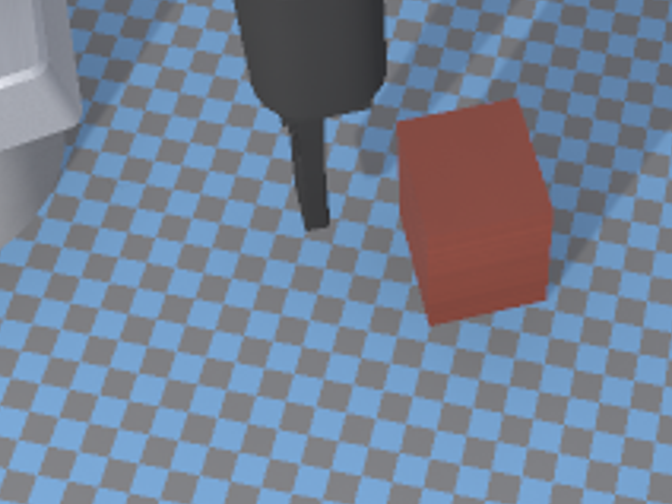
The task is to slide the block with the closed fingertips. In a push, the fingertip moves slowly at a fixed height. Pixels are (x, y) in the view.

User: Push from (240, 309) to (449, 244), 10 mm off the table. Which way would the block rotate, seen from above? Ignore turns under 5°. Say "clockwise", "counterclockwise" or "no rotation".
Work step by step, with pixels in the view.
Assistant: In the view, it goes mostly right.
The center of mass is at (472, 212). Projected to the push's height, it's at (472, 237).
The push's line passes through the center of mass.
Pushing right, through the center of mass, slides it with almost no turn.
Answer: no rotation
